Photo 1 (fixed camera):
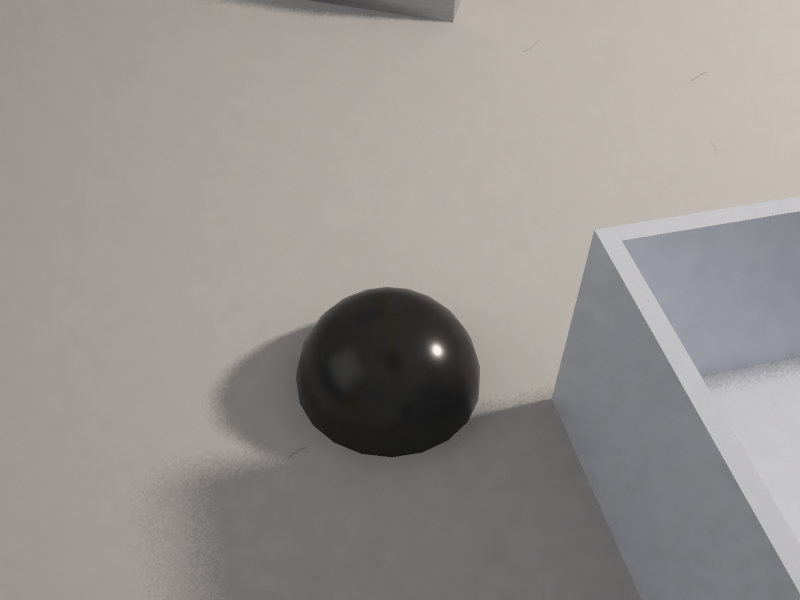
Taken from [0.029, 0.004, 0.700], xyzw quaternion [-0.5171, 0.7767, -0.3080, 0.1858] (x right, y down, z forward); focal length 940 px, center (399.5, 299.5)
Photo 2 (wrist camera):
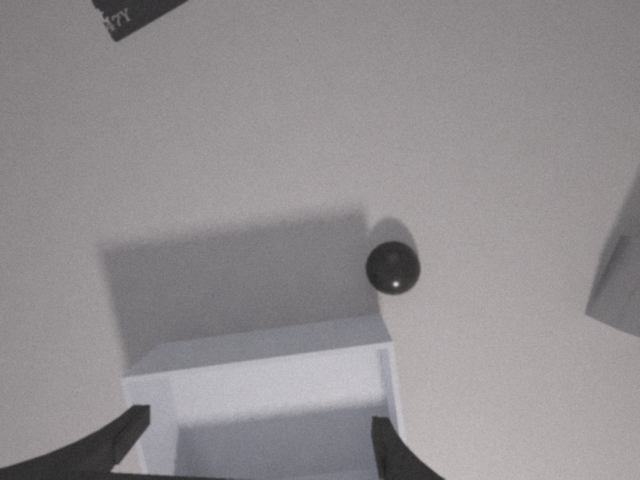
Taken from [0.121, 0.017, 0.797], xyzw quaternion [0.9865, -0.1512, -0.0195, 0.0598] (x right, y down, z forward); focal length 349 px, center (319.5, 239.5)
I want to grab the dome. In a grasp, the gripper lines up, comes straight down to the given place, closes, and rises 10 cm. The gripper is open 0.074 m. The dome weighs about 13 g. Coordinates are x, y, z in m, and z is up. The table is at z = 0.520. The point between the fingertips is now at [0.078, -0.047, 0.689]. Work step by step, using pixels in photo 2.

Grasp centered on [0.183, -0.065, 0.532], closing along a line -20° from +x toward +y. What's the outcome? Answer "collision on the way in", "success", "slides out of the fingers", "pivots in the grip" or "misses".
Open fingertips: [387, 272] and [483, 277]
Their height above the table: 0.012 m
Way in: a finger hits the dome at [388, 273].
Answer: collision on the way in
